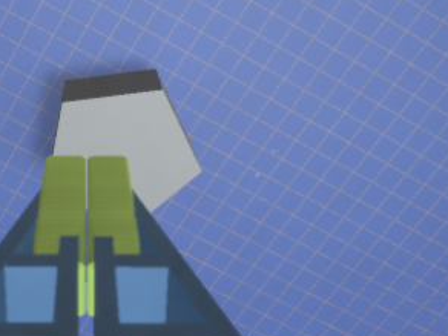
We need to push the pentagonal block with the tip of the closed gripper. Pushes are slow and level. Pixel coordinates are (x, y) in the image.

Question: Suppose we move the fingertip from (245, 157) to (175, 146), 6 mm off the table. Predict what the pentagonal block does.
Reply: It slides along with almost no turn.
